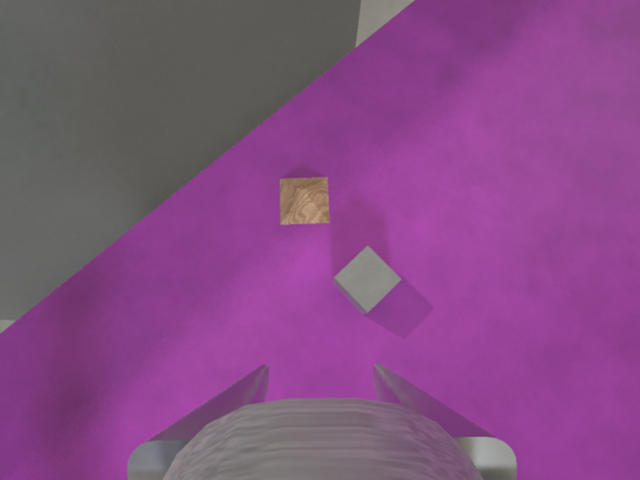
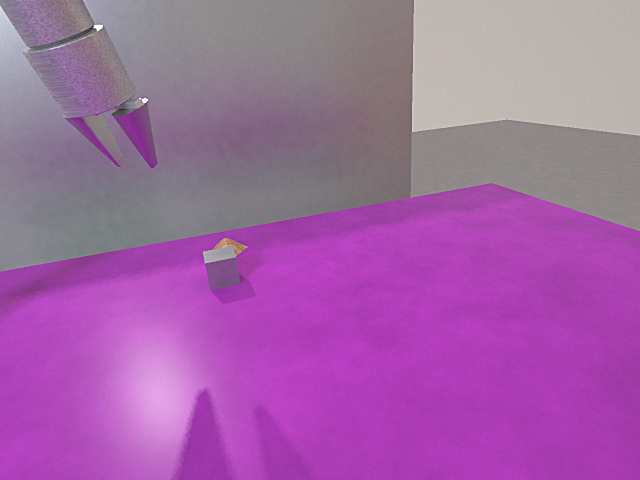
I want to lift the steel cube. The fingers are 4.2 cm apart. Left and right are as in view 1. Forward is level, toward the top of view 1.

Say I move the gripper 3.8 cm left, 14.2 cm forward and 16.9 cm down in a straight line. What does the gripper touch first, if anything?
The wooden pyramid
